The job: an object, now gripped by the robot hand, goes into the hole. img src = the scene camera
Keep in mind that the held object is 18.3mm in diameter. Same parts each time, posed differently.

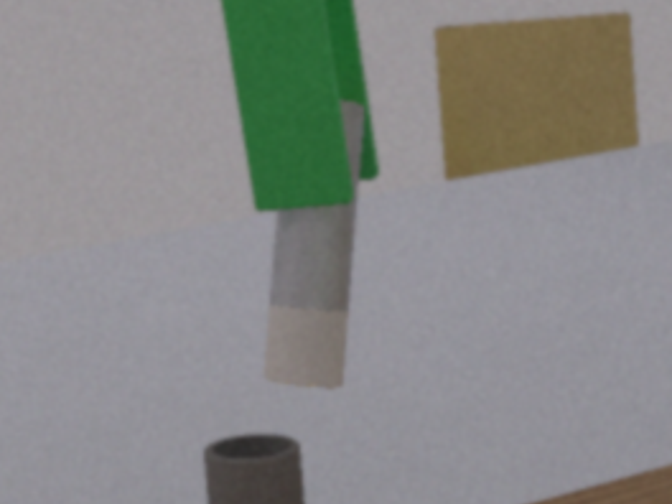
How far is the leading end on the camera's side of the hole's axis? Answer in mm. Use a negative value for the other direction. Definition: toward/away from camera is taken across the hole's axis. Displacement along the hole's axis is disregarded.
2.9

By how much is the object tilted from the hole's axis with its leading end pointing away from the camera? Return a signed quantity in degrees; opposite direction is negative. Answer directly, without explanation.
-9

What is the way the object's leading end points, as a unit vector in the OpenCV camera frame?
[-0.09, 0.99, -0.11]

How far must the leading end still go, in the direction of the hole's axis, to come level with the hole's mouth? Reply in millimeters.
14.8 mm

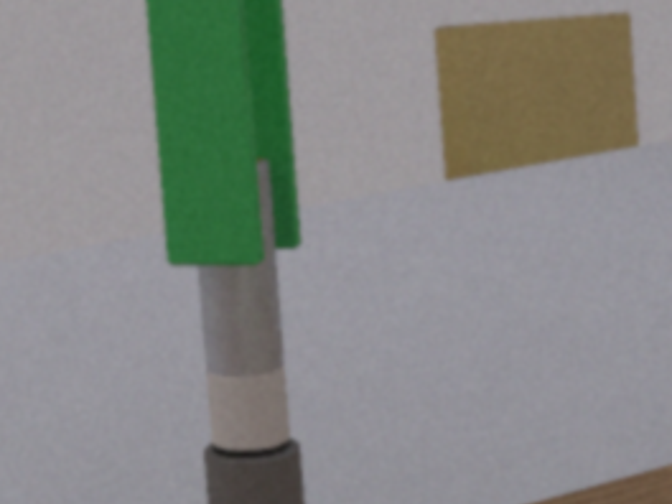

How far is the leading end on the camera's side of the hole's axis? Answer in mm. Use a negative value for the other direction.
0.0

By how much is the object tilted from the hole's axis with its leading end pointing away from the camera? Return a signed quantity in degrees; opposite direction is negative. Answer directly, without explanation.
0

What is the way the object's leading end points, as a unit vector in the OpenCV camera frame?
[0.08, 1.00, 0.04]

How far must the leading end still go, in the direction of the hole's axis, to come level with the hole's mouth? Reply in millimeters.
1.7 mm

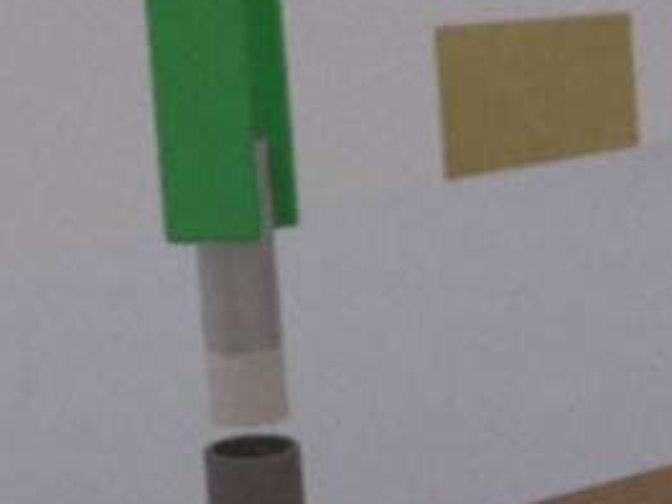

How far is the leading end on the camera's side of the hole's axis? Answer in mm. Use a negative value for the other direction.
-0.1

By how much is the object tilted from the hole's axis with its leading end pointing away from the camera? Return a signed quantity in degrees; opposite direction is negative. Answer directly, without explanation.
0

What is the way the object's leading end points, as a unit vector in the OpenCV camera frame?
[0.09, 1.00, 0.04]

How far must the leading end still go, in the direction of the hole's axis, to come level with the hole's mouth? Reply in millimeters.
6.7 mm

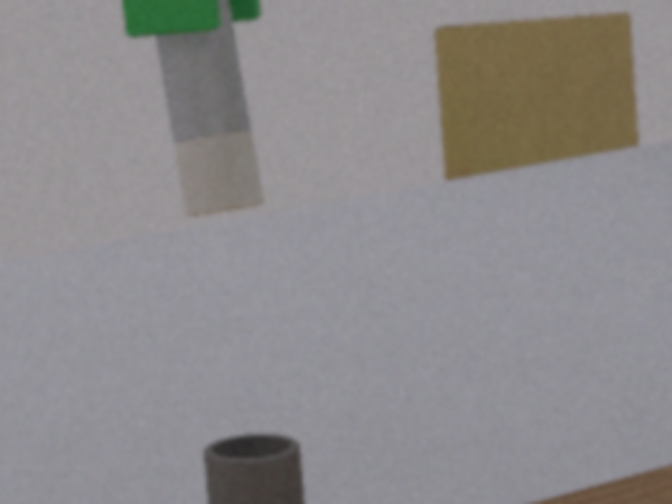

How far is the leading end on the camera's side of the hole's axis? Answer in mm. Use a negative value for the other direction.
0.7

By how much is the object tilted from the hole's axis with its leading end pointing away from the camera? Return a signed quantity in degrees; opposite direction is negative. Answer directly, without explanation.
-7

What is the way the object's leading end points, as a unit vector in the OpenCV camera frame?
[0.17, 0.98, -0.09]

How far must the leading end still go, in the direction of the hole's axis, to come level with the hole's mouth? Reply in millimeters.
55.5 mm

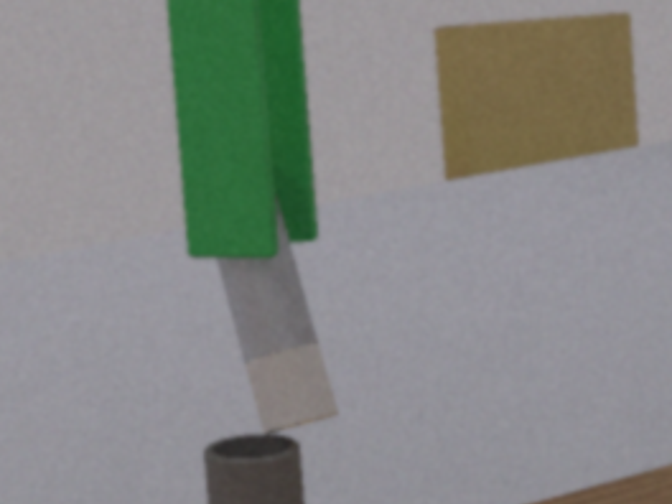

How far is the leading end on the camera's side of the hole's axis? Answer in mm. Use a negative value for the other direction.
-5.4

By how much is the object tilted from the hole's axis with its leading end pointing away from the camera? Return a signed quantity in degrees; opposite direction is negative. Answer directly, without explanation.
-17

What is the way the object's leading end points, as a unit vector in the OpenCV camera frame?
[0.25, 0.94, -0.25]

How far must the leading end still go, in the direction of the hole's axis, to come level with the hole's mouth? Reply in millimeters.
3.0 mm

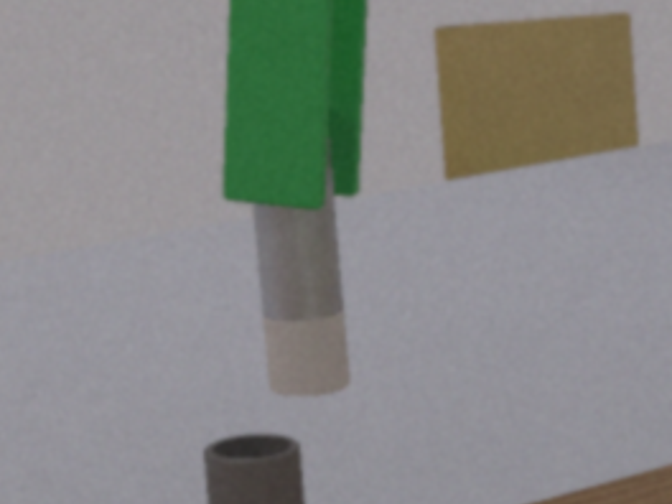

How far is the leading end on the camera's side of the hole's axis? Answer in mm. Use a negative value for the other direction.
7.3

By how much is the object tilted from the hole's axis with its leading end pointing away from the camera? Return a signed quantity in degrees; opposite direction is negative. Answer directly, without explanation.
2

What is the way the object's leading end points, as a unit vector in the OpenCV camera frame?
[0.10, 0.99, 0.07]

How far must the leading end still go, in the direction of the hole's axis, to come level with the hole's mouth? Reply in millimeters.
15.2 mm

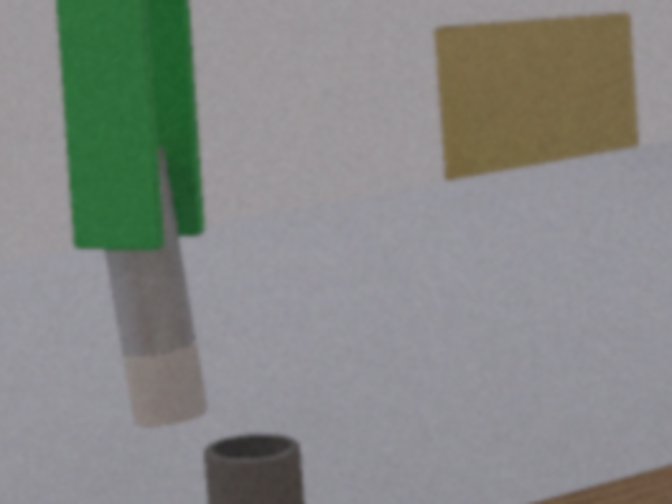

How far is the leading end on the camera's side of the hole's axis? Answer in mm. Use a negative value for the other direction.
-13.4

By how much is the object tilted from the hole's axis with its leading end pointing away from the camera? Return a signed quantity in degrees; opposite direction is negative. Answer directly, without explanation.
-2

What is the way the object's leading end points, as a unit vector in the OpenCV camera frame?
[0.17, 0.99, 0.01]

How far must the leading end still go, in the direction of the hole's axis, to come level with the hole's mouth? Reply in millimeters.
5.1 mm

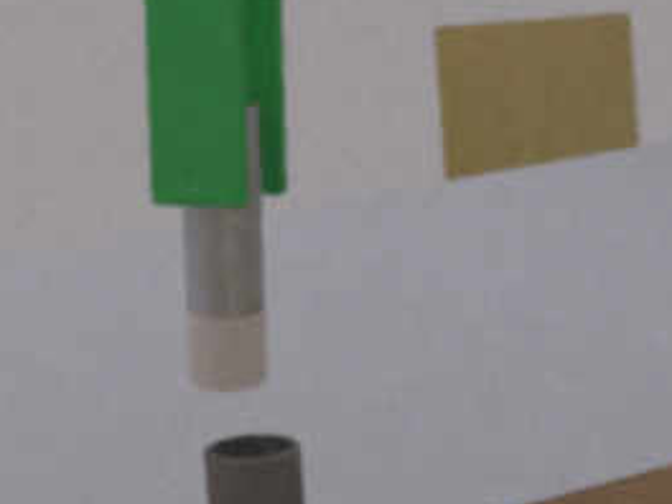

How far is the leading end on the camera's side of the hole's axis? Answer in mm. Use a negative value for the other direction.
-2.2

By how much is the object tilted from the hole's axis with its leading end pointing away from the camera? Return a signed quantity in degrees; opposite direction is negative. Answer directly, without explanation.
4

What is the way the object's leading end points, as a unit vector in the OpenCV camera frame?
[0.04, 0.99, 0.12]

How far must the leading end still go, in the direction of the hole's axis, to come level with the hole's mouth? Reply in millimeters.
15.4 mm
